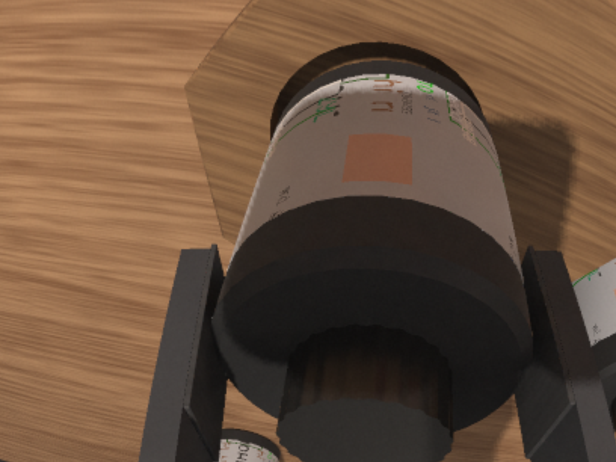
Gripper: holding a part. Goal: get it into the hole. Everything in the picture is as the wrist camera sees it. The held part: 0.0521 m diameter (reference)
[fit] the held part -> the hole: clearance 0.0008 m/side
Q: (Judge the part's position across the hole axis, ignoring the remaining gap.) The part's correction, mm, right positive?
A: -1.7 mm
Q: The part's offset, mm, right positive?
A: 1.7 mm
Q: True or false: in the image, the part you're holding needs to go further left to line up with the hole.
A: True
